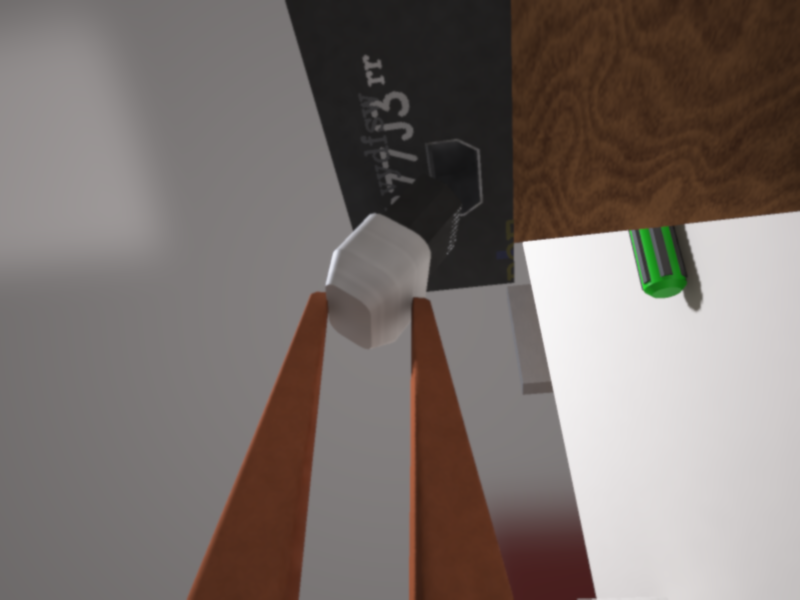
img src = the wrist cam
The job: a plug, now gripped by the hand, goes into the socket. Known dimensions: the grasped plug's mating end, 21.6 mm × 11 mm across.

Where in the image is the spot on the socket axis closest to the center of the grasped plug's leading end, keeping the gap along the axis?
[458, 205]
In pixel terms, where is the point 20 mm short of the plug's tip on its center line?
[391, 269]
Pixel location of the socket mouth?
[455, 180]
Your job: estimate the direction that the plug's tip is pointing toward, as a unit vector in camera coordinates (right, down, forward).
[0.56, -0.68, 0.48]
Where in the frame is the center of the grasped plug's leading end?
[439, 215]
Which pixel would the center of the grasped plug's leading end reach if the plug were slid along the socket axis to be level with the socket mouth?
[437, 189]
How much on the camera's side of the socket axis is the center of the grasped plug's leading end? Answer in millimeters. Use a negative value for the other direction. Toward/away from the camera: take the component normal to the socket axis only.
-2.3
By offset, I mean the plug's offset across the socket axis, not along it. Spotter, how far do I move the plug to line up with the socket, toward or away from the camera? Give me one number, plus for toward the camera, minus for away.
+2.3 mm
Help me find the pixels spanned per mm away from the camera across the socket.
3.3
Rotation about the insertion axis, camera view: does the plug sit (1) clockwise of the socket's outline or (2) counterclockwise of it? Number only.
1
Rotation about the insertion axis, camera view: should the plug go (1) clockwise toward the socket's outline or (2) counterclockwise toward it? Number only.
2
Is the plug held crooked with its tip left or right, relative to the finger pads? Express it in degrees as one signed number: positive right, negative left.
+33.0
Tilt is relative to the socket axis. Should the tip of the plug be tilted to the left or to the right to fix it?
The tip should be tilted to the left.
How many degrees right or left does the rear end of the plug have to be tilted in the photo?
34.0° right.
